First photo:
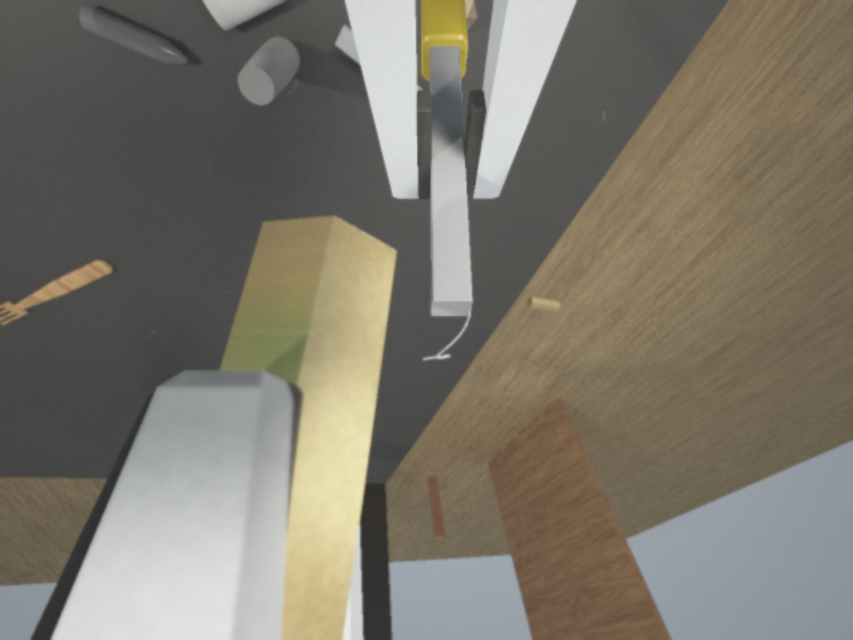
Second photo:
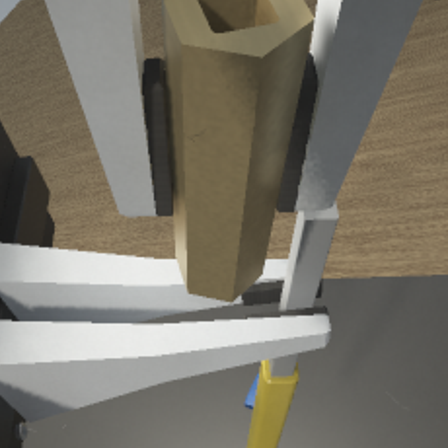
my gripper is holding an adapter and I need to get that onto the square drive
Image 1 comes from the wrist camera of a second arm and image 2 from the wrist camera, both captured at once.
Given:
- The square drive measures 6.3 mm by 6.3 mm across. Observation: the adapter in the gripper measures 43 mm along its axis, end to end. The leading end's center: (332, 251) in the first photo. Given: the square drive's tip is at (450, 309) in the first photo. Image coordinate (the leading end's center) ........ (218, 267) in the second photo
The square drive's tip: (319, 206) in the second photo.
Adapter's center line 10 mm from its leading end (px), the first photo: (314, 338)
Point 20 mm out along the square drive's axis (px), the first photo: (454, 439)
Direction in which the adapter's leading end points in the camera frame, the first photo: [0.09, -0.94, 0.34]
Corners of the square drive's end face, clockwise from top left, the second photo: (300, 195), (334, 194), (339, 218), (304, 219)
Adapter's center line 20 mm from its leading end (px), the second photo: (224, 180)
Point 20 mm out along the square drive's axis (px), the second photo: (344, 106)
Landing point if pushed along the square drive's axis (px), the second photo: (218, 270)
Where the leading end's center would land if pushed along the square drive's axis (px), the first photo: (332, 245)

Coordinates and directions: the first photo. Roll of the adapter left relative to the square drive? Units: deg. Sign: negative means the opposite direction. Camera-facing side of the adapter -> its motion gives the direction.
15

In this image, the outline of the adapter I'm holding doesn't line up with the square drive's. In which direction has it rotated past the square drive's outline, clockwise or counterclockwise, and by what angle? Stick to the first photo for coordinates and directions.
Counterclockwise, 15°.

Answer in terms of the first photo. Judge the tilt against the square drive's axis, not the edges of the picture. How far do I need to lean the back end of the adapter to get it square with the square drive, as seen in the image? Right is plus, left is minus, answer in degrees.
5°

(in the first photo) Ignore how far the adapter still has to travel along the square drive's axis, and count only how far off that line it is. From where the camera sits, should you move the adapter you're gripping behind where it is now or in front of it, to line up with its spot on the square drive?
Behind

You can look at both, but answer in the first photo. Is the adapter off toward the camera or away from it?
toward
